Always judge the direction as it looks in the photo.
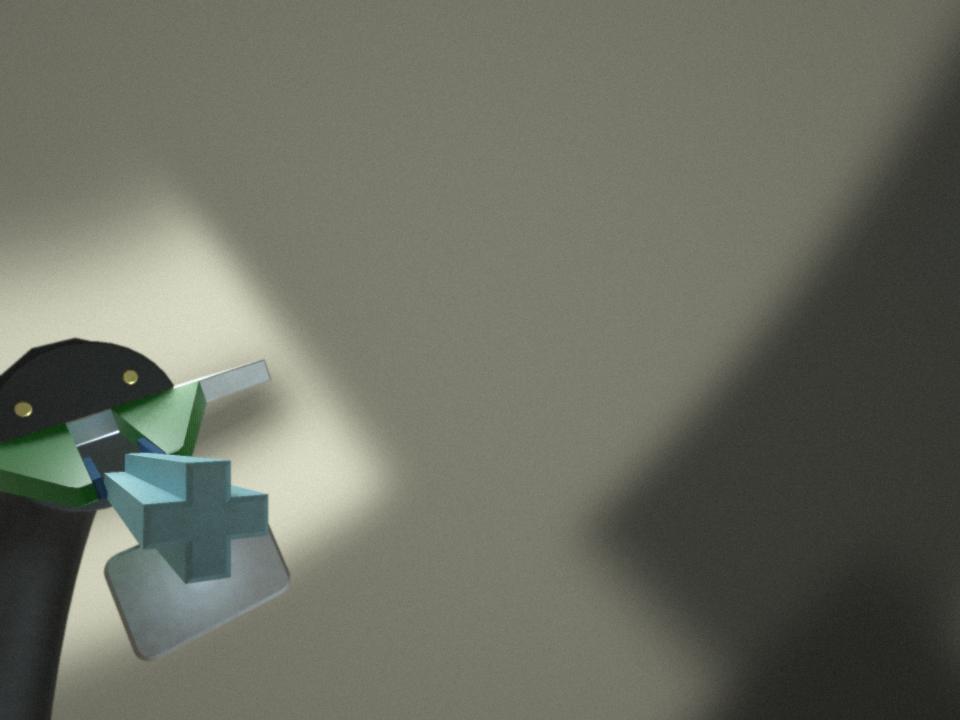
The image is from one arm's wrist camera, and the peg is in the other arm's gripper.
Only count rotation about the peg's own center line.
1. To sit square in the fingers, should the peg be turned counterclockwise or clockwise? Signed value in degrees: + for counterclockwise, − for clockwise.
20
